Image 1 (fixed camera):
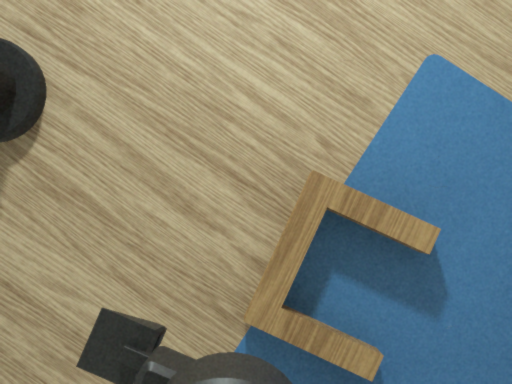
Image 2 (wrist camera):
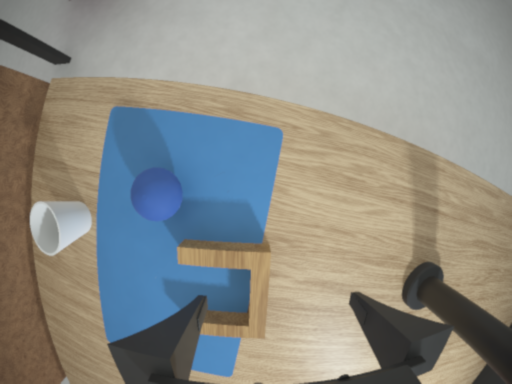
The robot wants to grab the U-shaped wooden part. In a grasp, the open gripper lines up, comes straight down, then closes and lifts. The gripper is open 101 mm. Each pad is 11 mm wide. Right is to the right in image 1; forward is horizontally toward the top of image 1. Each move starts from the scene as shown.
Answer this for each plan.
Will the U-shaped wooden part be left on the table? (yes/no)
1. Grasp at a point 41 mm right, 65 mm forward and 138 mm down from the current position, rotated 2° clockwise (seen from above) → no
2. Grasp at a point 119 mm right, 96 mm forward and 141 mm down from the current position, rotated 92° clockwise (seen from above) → no
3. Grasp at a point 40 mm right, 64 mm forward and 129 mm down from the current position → no
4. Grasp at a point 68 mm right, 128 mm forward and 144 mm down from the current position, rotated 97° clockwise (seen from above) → yes
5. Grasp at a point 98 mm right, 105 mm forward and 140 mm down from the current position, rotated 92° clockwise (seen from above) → no
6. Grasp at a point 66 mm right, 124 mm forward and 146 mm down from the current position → yes
